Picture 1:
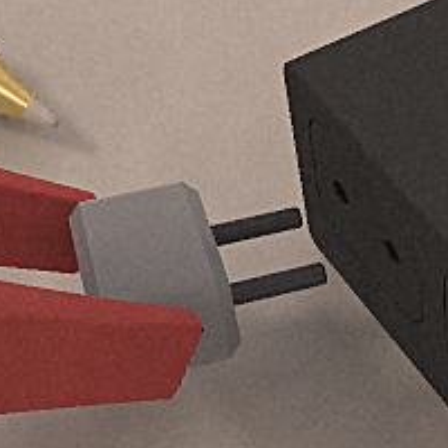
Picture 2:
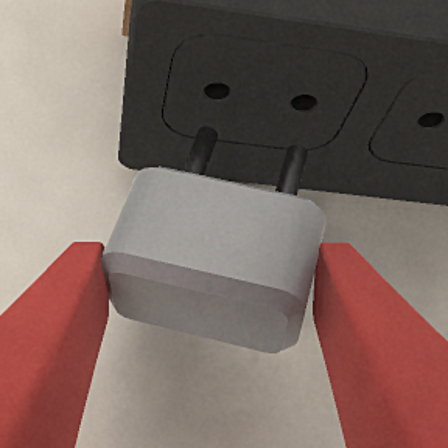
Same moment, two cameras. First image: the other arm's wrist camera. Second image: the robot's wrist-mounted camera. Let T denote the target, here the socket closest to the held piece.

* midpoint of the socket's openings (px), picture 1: (365, 222)
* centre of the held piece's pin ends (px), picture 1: (312, 243)
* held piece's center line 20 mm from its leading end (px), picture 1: (210, 267)
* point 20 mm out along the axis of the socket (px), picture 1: (276, 266)
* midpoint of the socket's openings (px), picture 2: (260, 98)
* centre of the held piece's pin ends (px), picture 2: (252, 141)
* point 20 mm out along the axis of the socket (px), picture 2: (262, 175)
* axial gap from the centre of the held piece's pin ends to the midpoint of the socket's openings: 11 mm
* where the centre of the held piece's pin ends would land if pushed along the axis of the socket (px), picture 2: (252, 99)
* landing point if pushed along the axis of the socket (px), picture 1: (361, 219)

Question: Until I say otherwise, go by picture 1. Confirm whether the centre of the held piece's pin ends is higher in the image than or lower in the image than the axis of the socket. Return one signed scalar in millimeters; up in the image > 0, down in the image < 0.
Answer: 1

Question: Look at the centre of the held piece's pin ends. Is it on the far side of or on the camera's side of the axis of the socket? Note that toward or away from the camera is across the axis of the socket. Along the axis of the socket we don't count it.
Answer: far side

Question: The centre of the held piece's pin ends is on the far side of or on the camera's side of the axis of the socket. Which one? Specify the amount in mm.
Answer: 2 mm to the far side

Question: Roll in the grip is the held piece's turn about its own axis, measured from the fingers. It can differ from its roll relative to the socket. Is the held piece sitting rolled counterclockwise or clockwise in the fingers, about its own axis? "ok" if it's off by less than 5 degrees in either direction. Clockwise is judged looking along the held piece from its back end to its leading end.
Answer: ok

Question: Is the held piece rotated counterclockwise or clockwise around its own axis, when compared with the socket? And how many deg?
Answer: 11 degrees counterclockwise

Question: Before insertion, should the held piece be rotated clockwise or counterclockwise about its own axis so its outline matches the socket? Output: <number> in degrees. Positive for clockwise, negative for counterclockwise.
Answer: 11

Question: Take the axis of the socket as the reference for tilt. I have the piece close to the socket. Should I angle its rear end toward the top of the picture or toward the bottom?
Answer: Bottom

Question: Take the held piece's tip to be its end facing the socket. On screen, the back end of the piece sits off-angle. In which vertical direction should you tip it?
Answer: Down

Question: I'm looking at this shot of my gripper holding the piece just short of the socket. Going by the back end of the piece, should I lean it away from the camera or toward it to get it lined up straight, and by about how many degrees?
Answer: Toward the camera, 8°

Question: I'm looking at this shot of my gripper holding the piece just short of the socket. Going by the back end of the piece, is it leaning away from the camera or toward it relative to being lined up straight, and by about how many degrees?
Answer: Away from the camera, 8°

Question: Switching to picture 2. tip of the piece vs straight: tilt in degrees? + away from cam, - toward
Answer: +6°

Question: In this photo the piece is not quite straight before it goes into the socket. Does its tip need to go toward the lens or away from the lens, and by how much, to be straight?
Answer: Toward the lens, 6°
